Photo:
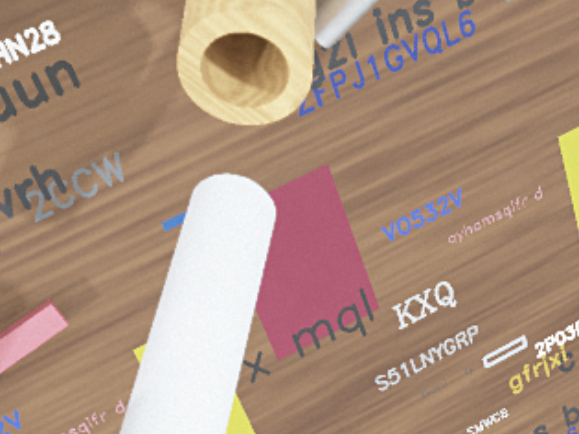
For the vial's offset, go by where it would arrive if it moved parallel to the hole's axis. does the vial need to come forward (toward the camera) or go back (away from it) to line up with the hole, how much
forward, 4.9 mm

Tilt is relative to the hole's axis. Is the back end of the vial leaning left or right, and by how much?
Left, 7.1°
